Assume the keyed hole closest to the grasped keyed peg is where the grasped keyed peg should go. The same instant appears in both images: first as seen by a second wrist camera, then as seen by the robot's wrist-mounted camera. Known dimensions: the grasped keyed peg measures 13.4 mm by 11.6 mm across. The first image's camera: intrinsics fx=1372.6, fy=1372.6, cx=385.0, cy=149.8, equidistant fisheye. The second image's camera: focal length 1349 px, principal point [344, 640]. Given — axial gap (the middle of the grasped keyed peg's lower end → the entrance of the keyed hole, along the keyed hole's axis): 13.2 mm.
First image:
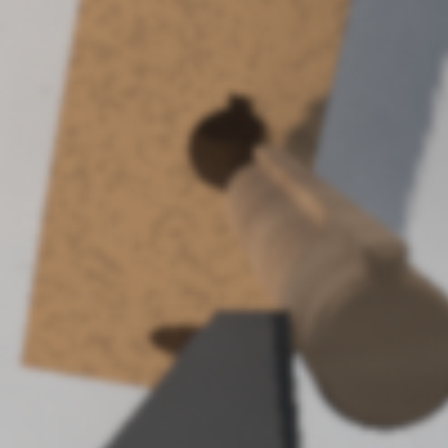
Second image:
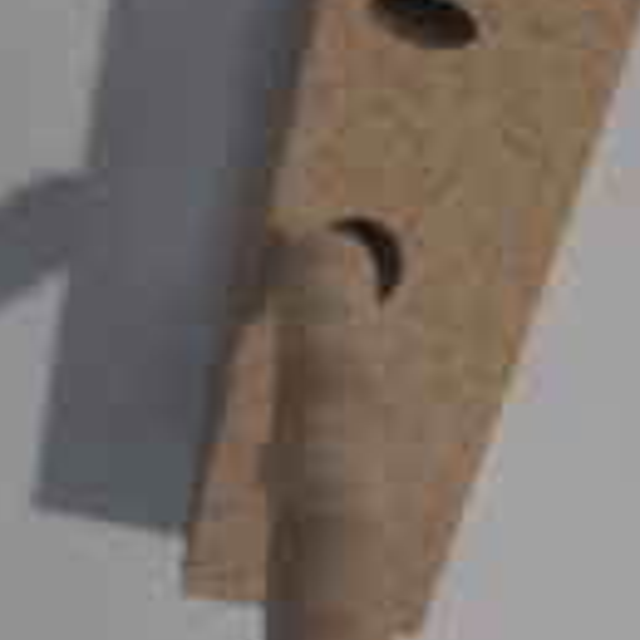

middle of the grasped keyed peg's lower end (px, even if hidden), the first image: [268, 202]
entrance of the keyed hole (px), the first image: [231, 149]
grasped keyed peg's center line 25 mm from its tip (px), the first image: [288, 228]
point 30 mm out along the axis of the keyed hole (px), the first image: [240, 215]
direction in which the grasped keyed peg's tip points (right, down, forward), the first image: [-0.18, -0.08, 0.98]
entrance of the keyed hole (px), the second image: [355, 265]
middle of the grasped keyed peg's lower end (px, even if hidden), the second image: [326, 272]
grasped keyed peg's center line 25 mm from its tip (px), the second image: [327, 398]
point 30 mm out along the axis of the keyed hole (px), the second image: [372, 361]
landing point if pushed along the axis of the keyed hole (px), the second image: [322, 235]
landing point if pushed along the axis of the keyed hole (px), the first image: [262, 175]
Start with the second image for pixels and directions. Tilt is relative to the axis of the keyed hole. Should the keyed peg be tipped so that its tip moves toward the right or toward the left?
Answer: Its tip should move toward the left.
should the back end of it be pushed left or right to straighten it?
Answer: right
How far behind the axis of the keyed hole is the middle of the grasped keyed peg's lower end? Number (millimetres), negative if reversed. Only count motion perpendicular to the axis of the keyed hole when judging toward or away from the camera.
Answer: -4.7
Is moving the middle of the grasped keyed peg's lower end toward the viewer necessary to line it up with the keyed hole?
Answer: no
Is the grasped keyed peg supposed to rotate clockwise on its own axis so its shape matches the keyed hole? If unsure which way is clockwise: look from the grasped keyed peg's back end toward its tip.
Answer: yes
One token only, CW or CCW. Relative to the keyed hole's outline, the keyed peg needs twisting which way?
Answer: CW
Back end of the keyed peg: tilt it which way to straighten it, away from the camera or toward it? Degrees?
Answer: Toward the camera, 10°
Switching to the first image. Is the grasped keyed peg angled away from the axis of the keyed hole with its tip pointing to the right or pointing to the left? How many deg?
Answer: left, 4°
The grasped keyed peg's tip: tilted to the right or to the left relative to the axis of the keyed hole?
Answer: left
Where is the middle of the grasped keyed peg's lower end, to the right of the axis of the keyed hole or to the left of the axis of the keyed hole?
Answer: right
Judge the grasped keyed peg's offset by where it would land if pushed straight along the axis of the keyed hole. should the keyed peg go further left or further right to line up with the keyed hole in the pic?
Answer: further left
